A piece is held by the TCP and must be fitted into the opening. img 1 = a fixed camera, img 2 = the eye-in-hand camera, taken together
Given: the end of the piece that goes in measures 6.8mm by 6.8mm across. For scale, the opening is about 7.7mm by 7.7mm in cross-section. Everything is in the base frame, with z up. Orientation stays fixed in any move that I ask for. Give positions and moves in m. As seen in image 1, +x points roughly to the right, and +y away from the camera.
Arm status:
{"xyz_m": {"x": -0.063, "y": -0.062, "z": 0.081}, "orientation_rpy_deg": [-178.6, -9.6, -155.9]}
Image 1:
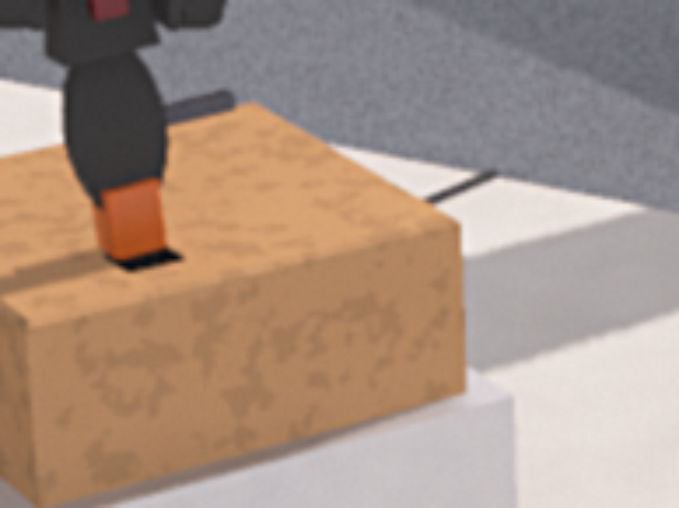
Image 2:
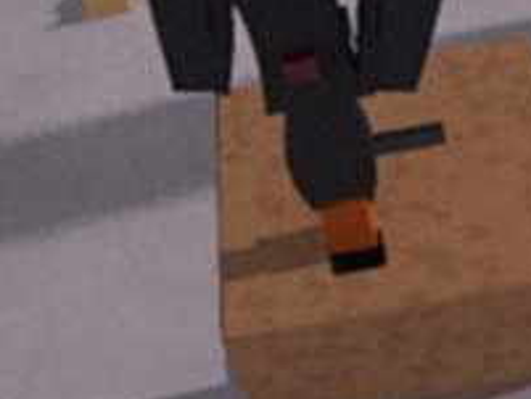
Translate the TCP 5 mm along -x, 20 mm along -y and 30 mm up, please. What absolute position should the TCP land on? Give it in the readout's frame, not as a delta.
{"x": -0.068, "y": -0.082, "z": 0.111}

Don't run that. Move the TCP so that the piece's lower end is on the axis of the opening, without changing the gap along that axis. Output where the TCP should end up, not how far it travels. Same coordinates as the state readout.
{"x": -0.062, "y": -0.064, "z": 0.081}
